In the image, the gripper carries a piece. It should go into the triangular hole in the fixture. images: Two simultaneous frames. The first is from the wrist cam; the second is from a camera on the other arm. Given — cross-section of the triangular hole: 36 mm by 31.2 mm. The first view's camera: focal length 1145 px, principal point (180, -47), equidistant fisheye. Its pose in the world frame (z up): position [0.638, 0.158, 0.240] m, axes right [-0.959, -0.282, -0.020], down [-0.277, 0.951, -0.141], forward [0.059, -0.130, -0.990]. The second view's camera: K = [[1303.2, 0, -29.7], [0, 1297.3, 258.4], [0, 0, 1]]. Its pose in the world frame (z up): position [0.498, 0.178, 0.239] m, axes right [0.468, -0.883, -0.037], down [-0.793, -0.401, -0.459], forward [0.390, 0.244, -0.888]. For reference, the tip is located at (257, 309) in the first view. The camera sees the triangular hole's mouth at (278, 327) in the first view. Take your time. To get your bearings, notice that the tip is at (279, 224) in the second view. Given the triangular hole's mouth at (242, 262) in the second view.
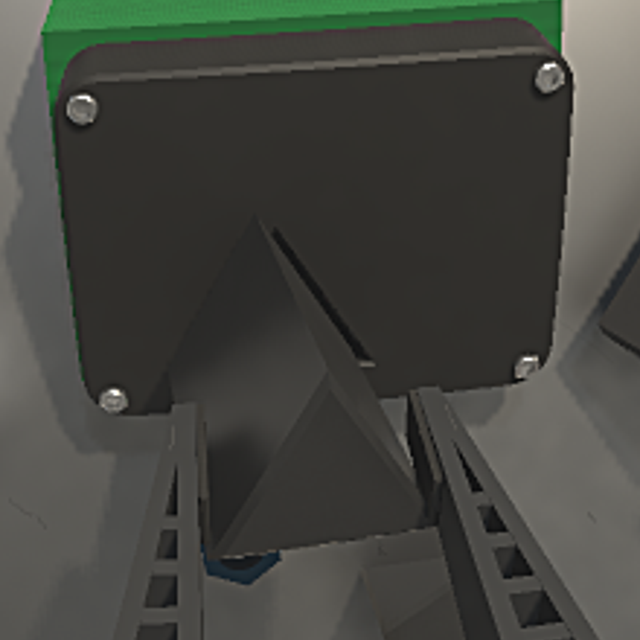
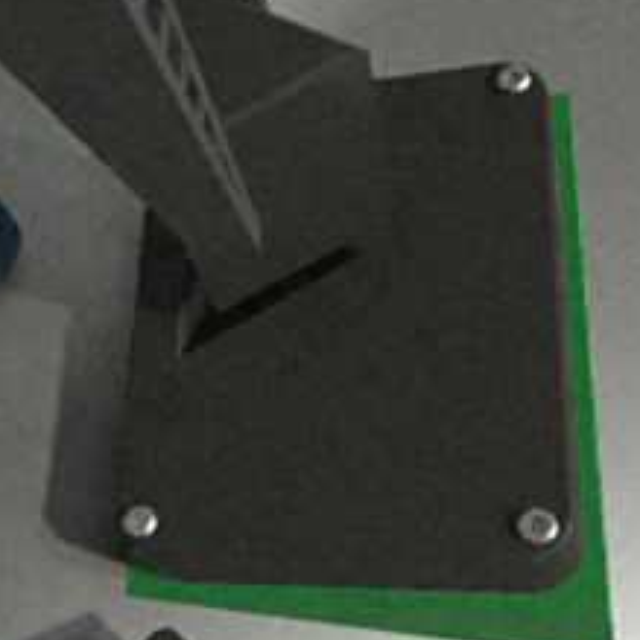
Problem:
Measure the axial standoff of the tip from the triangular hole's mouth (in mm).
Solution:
5.8 mm

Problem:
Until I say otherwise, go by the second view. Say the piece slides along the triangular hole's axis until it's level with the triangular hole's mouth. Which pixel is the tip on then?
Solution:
(287, 239)

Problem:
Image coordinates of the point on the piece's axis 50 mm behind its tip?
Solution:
(231, 88)

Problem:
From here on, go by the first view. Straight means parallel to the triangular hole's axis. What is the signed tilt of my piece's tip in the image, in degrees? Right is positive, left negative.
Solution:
-7°

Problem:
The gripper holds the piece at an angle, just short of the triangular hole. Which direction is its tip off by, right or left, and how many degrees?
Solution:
Left, 7 degrees

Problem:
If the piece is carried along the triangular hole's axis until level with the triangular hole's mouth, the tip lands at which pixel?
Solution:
(255, 292)

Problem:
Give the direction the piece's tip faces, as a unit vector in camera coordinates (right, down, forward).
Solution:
[-0.11, -0.15, 0.98]

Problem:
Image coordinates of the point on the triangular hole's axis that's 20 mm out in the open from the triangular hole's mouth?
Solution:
(286, 389)

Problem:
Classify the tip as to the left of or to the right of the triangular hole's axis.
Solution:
left

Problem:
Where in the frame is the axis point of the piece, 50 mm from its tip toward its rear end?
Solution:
(316, 460)

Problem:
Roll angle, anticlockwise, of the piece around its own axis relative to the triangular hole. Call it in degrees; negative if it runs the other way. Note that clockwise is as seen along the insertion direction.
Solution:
-1

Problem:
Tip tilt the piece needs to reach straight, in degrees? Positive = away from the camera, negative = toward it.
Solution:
-5°

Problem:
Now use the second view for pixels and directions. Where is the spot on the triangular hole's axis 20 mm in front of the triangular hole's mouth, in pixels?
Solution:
(211, 208)

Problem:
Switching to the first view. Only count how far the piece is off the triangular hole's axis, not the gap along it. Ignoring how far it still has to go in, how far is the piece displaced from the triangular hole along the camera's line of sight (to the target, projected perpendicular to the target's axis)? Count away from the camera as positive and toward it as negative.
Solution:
-8.4 mm

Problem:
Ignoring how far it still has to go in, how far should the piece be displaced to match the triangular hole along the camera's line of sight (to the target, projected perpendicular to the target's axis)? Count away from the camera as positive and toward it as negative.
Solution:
+8.4 mm

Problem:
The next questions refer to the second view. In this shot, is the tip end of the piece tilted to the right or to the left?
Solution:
It's tilted to the left.

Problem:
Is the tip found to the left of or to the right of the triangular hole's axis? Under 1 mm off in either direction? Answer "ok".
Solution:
right
